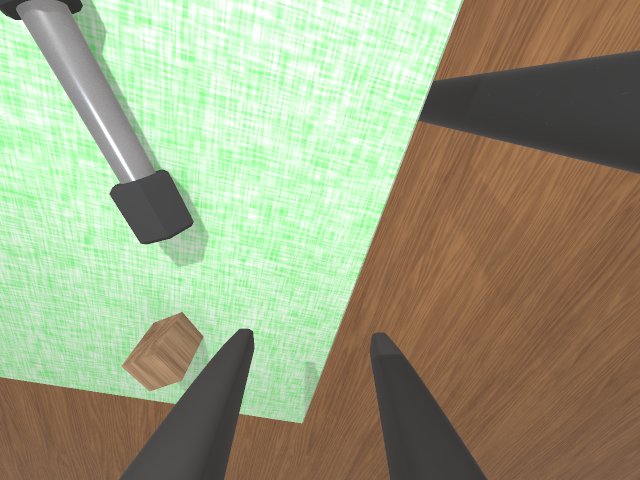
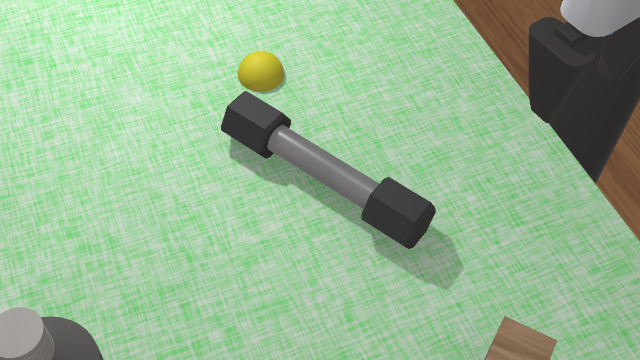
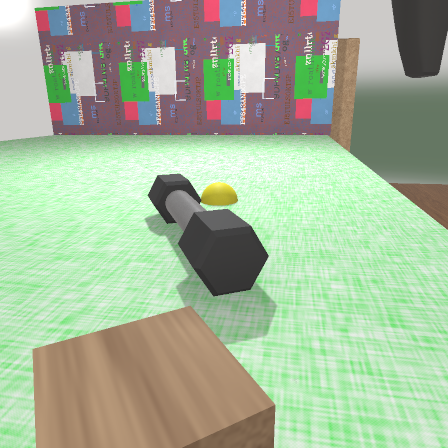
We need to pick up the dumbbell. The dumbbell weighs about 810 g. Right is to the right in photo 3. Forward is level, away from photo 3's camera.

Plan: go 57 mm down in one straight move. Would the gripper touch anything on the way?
No.
